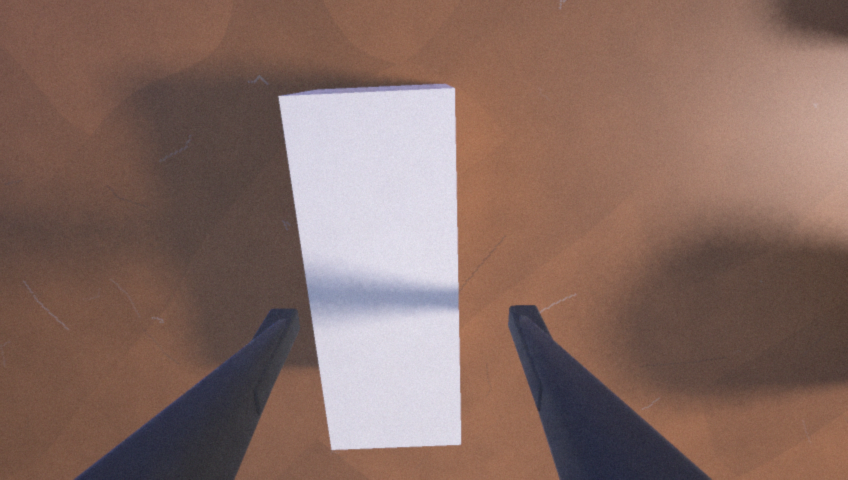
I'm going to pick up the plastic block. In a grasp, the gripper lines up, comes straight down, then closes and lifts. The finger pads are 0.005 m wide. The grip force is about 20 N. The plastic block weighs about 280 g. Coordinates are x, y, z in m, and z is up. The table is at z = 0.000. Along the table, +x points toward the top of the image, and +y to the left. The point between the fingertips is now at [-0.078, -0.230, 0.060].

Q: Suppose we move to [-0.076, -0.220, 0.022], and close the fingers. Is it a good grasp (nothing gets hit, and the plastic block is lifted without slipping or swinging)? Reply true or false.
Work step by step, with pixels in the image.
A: Open fingertips: [298, 261] and [465, 259]
Their height above the table: 0.022 m
Way in: clear.
The fingers overlap it by 0.028 m from their tips.
Width at the pads: 0.048 m
Once gripped, the pads press on it head-on.
Weight: about 280 g
Center of mass: [388, 265], 0.001 m horizontally from the middle of where it's gripped
The pads can hold that.
Answer: true

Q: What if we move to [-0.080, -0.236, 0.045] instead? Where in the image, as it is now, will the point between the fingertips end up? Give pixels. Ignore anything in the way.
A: [424, 298]

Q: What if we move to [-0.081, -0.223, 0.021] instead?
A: [389, 271]

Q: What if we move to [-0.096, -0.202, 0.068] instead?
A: [313, 381]

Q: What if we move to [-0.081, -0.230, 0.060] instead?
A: [404, 325]
